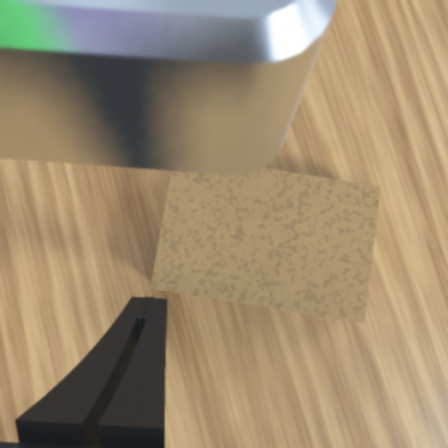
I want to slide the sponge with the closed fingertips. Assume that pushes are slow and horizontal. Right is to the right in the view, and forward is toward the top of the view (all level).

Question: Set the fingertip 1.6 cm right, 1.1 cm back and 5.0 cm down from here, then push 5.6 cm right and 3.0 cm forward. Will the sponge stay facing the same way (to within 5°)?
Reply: No.
